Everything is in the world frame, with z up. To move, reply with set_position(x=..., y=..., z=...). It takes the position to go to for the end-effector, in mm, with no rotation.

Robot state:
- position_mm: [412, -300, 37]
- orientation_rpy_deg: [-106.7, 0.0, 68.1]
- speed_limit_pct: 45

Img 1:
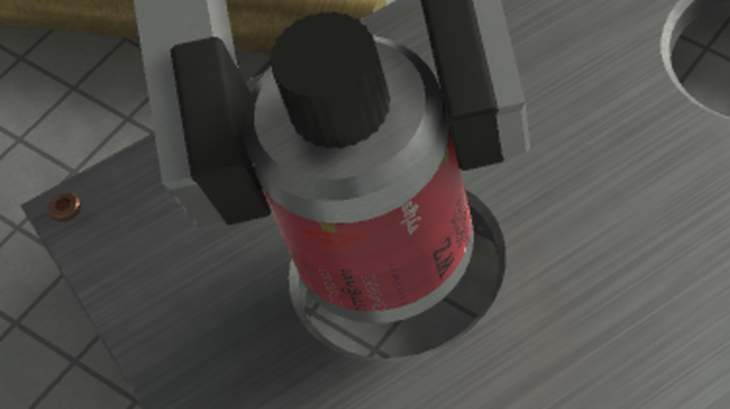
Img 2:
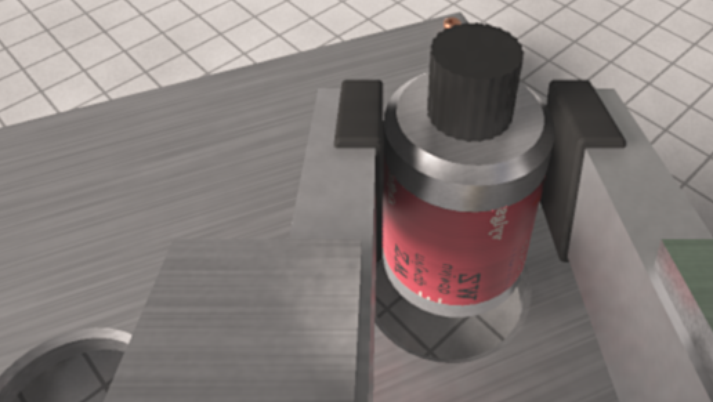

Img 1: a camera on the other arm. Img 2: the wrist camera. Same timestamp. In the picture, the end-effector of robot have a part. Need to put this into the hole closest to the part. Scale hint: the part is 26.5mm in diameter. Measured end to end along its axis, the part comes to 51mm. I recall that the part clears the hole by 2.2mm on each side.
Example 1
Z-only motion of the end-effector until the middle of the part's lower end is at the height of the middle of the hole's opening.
set_position(x=412, y=-300, z=31)

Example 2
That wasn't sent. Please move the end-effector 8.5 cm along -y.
set_position(x=412, y=-385, z=37)
